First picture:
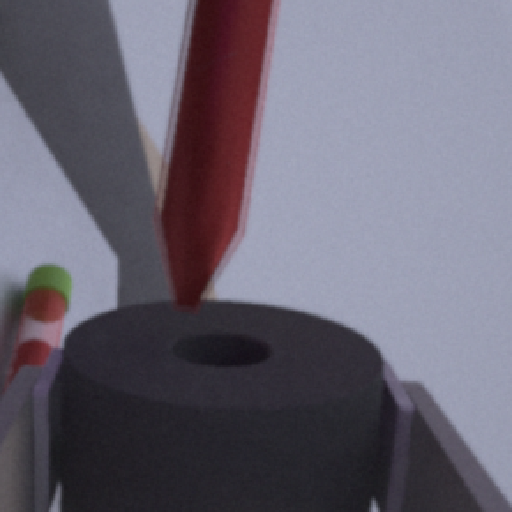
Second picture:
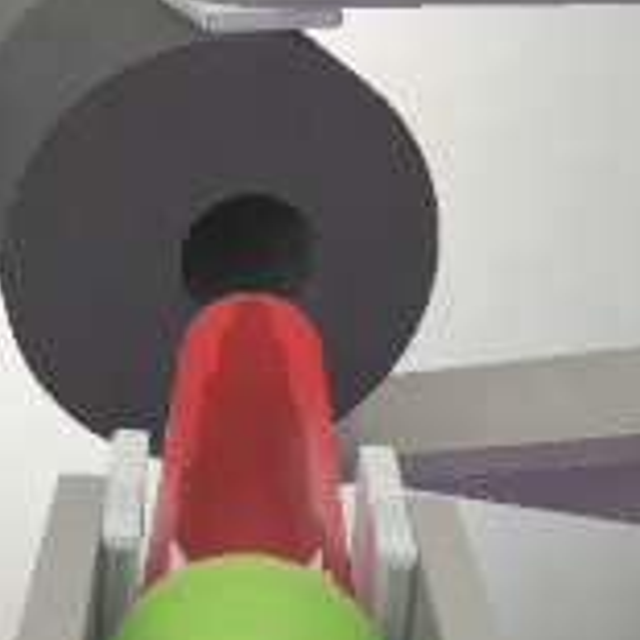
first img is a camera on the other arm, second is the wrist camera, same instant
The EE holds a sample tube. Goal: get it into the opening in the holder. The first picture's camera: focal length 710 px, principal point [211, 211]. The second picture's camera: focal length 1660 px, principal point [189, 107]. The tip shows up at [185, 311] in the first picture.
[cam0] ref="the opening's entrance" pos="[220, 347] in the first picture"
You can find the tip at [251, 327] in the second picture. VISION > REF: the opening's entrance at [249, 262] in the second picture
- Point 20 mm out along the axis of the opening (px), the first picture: [227, 210]
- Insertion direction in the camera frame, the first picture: [-0.05, 0.99, 0.15]
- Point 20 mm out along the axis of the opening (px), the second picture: [299, 336]
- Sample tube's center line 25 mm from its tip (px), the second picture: [250, 406]
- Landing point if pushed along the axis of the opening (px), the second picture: [240, 309]
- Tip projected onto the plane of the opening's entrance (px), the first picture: [183, 344]
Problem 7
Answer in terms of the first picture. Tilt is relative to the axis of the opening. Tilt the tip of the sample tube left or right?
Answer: Right
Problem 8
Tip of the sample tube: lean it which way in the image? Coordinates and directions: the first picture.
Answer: Right
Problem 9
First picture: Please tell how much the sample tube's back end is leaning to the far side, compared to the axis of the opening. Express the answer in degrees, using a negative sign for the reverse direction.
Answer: 14
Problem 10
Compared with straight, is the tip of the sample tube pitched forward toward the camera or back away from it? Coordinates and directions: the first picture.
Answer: The tip is pitched forward toward the camera.
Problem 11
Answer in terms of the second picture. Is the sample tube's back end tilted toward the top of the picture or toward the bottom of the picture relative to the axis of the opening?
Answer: Up
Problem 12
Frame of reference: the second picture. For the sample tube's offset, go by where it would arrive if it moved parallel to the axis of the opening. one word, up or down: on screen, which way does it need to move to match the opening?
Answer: up
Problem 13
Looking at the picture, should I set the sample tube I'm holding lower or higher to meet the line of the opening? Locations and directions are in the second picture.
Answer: higher
